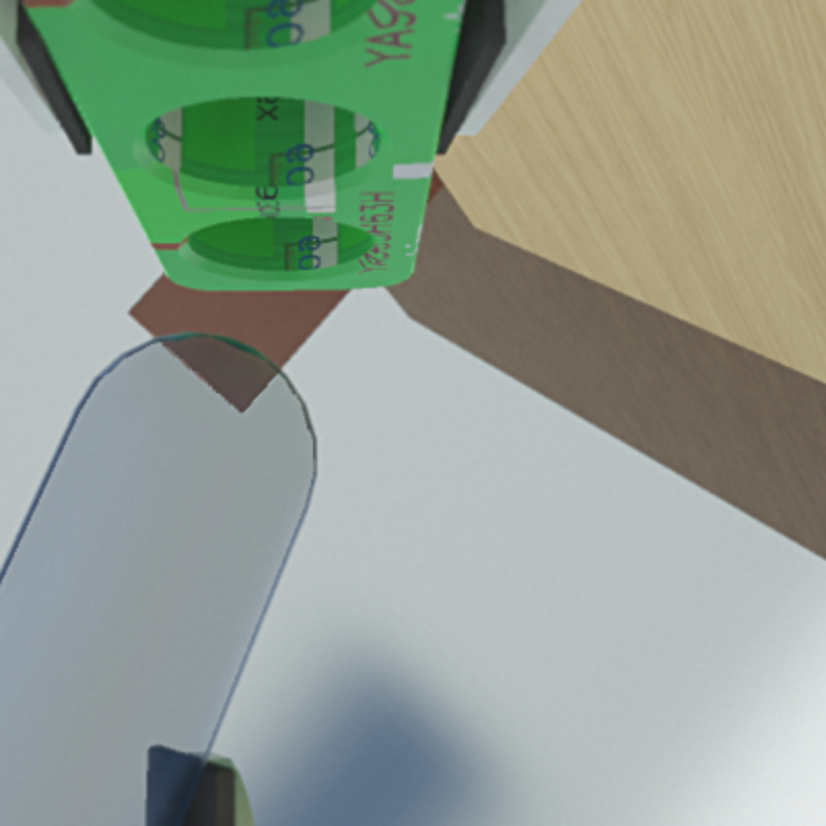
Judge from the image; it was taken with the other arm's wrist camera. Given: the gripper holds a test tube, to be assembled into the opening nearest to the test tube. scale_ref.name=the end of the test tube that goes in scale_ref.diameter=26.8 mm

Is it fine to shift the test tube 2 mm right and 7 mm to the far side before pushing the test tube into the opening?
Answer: No. Tilt the test tube's back end 22 degrees right and 3 degrees to the near side, pivoting on its tip. Then make that move, and slide it straight in.
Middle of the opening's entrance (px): (262, 154)
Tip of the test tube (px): (240, 345)
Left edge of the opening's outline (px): (144, 153)
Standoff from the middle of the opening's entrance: 25 mm
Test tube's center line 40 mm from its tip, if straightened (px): (235, 744)
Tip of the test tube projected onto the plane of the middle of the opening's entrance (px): (243, 131)
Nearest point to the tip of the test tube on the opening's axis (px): (260, 359)
